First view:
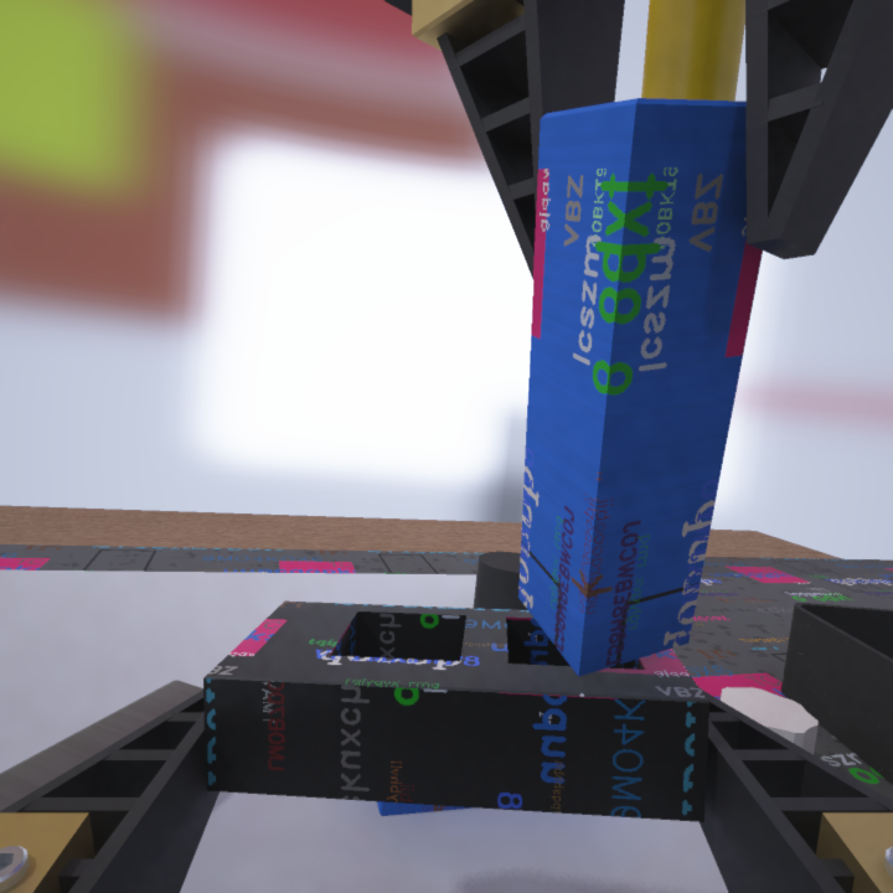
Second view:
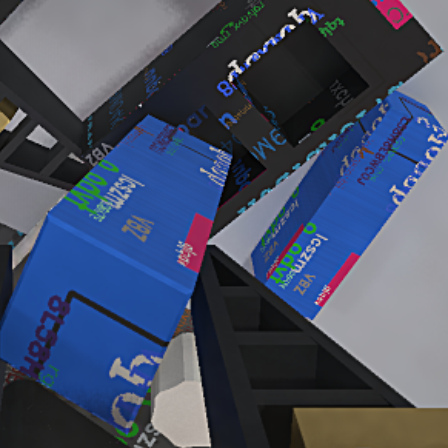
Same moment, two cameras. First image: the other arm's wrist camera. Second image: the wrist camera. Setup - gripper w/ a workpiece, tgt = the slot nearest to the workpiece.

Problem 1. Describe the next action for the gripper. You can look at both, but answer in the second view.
Tilt the workpiece's tail end 10° to the right and 17° further from the camera, pivoting on its tip. Turn it 25° clockwise, as seen from its tail end. Shift the workpiece 0.63 cm to the right and 0.27 cm further from the camera. Then slide it straight in.
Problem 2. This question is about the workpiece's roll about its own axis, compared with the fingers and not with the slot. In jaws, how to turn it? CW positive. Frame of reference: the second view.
-24°
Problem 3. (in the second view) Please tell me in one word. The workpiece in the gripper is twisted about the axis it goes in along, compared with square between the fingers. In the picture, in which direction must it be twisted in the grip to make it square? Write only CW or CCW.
CCW
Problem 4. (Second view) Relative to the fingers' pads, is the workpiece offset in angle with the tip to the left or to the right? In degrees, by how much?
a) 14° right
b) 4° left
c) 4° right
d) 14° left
a
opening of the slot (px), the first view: [568, 640]
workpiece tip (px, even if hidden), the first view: [598, 621]
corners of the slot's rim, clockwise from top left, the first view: [506, 616], [618, 621], [645, 669], [508, 663]
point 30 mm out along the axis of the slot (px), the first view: [573, 471]
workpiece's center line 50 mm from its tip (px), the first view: [632, 322]
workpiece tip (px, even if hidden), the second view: [171, 175]
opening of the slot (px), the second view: [199, 167]
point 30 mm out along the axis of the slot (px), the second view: [220, 245]
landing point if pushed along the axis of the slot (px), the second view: [169, 163]
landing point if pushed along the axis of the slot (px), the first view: [597, 654]
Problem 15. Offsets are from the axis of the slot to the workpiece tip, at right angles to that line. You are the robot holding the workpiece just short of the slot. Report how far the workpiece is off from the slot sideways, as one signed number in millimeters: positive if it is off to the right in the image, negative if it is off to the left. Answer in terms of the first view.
+5.0 mm
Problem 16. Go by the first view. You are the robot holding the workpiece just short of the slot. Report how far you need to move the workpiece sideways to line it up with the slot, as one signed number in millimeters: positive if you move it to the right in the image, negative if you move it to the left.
-5.0 mm
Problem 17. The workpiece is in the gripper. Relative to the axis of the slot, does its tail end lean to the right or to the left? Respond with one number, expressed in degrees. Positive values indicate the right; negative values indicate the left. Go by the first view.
+3
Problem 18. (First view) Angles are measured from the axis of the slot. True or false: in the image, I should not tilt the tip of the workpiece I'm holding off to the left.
True
